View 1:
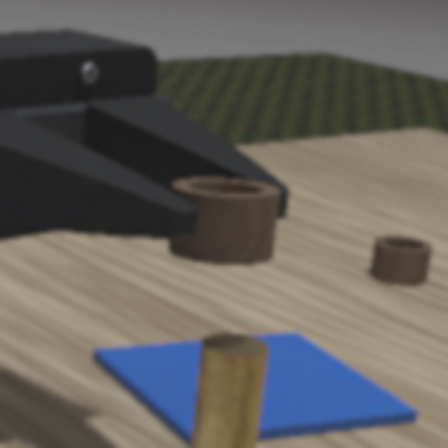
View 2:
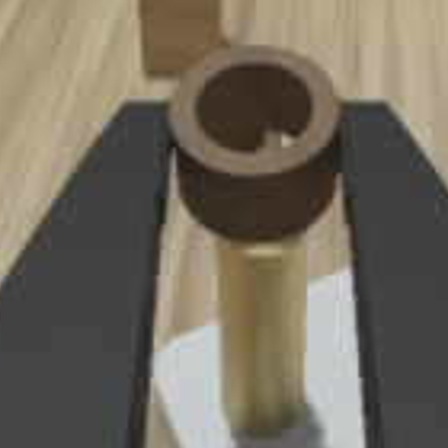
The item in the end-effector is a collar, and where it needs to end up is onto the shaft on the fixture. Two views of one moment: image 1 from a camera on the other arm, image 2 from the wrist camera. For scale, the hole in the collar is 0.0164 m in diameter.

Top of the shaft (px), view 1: (235,344)
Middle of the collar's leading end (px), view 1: (220,254)
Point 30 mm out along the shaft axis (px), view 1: (250,211)
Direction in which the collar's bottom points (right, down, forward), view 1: [-0.05, 0.93, 0.37]
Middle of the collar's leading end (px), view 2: (257,175)
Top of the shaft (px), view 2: (262,216)
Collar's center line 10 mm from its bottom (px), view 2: (255,128)
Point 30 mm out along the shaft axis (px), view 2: (263,75)
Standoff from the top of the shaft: 18.4 mm
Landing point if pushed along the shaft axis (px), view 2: (257,259)
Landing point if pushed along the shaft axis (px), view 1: (211,333)
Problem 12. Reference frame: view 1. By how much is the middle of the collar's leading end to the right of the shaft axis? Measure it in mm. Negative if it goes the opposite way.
-5.5
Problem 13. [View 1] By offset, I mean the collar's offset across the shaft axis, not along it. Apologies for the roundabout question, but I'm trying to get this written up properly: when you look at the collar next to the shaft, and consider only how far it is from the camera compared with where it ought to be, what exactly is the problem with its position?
It's too far from the camera
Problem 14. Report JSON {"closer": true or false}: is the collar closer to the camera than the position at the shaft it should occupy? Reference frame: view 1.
{"closer": false}
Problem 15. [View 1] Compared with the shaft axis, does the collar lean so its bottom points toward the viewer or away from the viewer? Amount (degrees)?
4 deg toward
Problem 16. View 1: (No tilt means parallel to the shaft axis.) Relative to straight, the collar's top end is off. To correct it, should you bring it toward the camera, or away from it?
toward
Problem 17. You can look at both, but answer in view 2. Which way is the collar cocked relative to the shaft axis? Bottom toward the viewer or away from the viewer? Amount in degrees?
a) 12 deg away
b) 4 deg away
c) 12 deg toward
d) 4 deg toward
b
